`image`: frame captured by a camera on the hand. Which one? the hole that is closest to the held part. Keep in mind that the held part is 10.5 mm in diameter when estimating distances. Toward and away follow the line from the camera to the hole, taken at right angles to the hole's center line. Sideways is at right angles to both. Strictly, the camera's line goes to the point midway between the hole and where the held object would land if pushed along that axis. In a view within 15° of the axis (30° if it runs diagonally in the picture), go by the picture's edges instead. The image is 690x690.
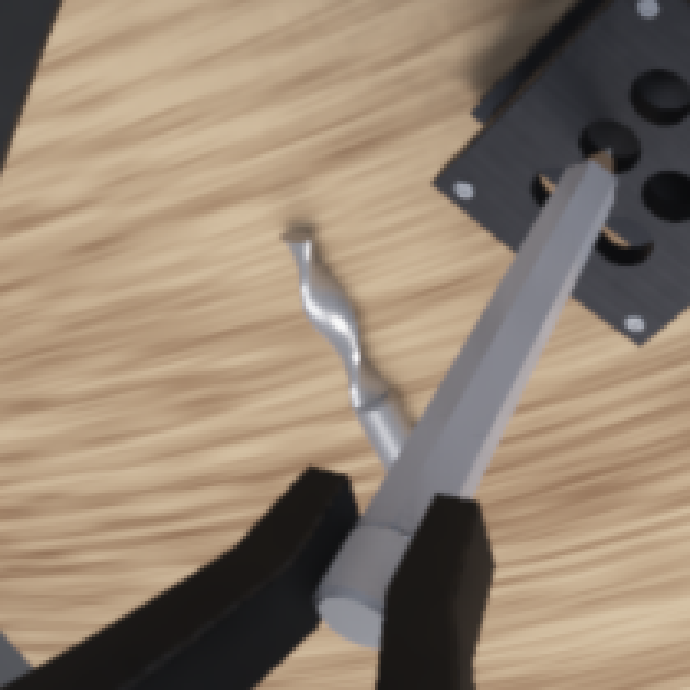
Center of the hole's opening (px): [609, 147]
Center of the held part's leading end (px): [608, 150]
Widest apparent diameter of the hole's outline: 65 px
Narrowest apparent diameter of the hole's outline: 53 px
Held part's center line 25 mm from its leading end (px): [576, 211]
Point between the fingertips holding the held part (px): [400, 518]
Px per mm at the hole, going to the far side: 4.2
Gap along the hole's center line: 1.6 mm
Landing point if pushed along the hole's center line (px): [609, 147]
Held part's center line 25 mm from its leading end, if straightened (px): [582, 215]

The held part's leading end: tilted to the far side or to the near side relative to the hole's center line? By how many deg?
1 deg to the far side

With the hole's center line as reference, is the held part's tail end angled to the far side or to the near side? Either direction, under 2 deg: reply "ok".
ok
